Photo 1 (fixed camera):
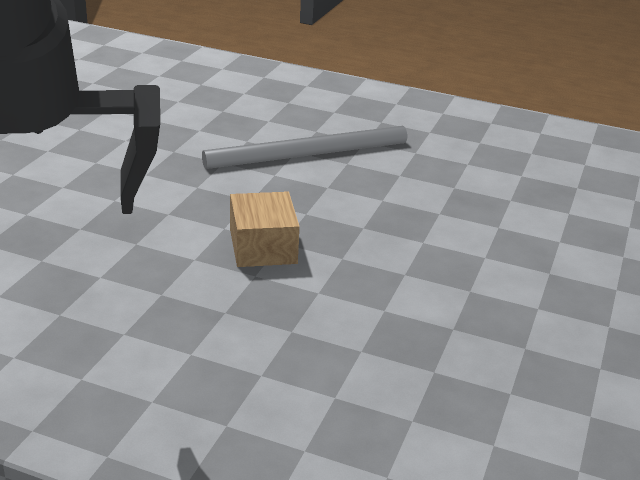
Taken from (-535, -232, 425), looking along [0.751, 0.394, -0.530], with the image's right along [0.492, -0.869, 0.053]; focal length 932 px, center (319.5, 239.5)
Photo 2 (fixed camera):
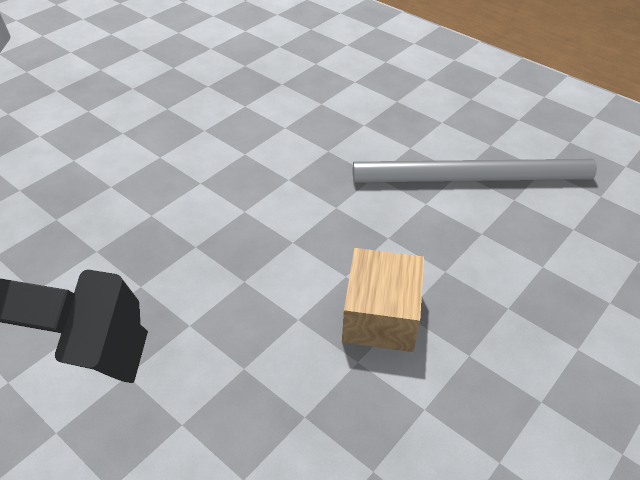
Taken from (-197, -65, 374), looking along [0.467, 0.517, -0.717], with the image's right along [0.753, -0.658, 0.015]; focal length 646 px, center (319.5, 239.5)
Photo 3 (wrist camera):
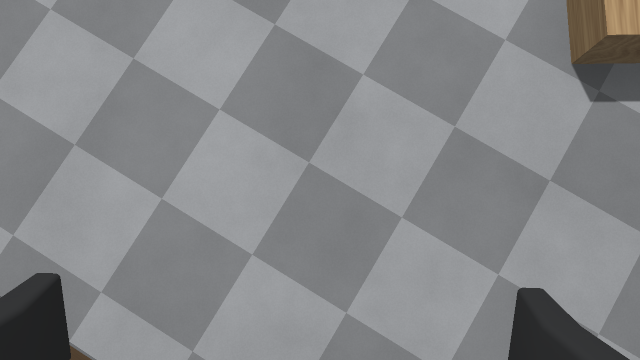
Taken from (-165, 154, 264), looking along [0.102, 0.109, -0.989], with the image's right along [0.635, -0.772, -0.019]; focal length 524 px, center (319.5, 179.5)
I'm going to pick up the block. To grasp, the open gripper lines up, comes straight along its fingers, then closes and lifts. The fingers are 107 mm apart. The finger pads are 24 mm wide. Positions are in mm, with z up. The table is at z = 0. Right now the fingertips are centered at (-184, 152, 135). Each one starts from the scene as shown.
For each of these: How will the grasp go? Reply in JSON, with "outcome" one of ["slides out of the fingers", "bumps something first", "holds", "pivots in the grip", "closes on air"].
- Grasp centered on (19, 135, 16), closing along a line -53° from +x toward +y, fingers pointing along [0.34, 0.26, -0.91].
{"outcome": "holds"}
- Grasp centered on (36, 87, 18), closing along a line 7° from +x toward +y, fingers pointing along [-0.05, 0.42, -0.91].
{"outcome": "slides out of the fingers"}
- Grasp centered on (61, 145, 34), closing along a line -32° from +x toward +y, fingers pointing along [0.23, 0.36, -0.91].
{"outcome": "slides out of the fingers"}
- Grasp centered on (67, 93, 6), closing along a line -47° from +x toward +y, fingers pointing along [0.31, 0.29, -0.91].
{"outcome": "bumps something first"}
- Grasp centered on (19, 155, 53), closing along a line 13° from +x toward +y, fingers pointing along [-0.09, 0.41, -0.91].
{"outcome": "closes on air"}
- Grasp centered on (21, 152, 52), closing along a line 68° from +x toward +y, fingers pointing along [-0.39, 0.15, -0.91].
{"outcome": "closes on air"}
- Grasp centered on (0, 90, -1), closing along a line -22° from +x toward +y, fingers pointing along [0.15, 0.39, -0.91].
{"outcome": "bumps something first"}
